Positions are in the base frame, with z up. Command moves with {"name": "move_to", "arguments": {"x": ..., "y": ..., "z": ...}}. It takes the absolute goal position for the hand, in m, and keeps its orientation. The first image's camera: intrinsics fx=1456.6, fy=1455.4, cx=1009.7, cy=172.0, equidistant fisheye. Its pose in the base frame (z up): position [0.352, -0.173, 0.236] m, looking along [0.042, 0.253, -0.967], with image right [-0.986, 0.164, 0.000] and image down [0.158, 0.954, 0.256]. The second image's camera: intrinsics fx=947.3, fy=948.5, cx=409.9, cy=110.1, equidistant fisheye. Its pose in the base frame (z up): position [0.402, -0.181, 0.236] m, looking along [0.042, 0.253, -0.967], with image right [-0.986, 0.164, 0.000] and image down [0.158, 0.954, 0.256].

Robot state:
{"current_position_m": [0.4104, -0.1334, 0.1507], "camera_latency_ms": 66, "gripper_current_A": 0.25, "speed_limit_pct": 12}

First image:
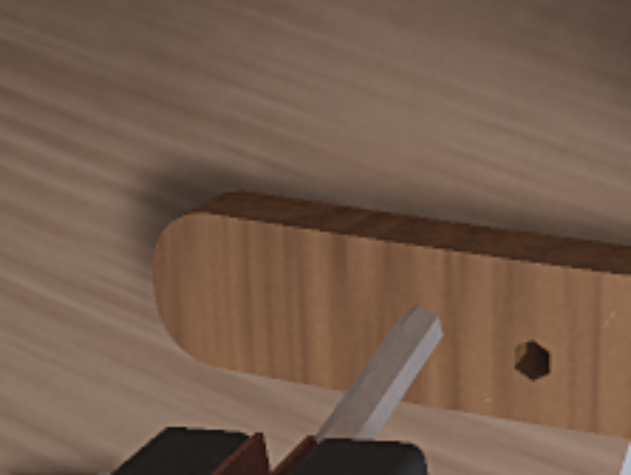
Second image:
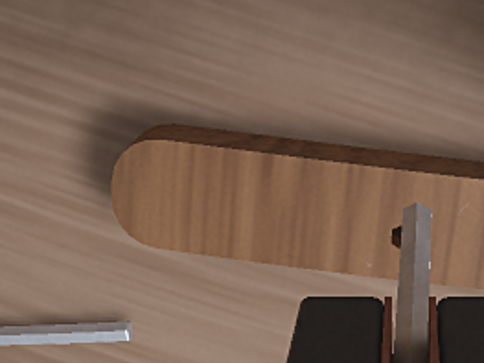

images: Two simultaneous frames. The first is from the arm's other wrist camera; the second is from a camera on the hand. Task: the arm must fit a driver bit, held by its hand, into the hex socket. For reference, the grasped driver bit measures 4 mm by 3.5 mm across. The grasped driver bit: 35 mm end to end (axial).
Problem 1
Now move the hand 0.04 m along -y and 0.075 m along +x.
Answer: {"name": "move_to", "arguments": {"x": 0.4854, "y": -0.1734, "z": 0.1507}}
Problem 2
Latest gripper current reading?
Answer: 0.25 A
